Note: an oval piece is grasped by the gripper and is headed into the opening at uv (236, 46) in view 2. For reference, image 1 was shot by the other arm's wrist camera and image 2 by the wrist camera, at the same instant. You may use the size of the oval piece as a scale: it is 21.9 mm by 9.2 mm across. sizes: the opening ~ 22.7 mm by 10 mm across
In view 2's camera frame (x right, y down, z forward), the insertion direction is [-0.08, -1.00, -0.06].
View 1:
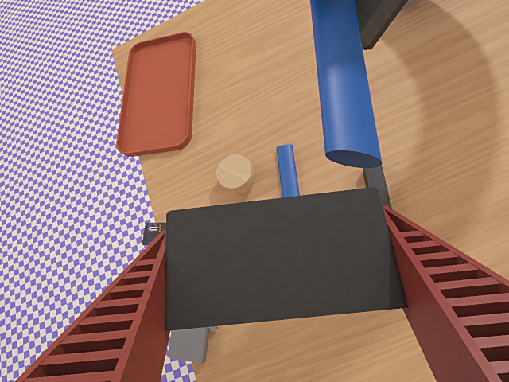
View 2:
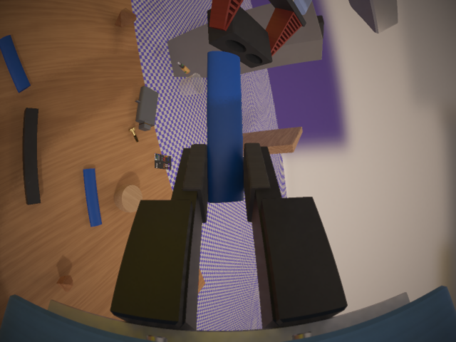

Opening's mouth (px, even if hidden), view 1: (314, 203)
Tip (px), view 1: (354, 159)
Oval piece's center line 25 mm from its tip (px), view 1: (345, 94)
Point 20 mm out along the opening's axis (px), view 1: (304, 145)
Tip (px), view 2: (224, 55)
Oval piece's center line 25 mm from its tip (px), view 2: (224, 90)
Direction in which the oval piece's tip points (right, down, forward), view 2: [-0.02, -1.00, 0.01]
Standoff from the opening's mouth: 13.2 mm
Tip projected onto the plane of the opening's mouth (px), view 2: (222, 38)
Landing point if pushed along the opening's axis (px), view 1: (363, 198)
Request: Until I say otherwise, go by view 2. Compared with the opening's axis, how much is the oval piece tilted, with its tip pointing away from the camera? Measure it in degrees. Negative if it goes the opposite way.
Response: 4
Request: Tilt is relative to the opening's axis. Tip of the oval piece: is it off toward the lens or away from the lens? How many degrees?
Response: Away from the lens, 4°
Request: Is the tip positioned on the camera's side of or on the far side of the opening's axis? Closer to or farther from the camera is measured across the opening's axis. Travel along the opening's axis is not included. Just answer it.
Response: Camera's side
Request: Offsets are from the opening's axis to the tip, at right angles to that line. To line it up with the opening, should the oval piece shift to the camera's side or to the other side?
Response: the other side
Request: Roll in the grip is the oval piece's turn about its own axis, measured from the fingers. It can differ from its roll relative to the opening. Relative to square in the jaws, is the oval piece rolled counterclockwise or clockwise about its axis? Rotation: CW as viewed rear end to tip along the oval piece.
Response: Clockwise
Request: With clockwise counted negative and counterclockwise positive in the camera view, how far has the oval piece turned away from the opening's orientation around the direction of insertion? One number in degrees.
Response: +31°
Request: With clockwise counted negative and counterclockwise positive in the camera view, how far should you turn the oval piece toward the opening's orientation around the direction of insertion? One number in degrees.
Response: -31°
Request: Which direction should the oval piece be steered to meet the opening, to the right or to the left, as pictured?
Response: It should be steered to the right.
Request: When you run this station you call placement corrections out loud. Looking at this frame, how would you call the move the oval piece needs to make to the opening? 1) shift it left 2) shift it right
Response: 2
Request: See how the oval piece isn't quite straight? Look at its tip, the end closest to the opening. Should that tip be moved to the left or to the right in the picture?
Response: Left
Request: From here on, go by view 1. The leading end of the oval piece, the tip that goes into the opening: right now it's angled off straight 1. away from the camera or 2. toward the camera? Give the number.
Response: 2
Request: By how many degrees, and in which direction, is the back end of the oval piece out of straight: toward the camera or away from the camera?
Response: 2°, away from the camera
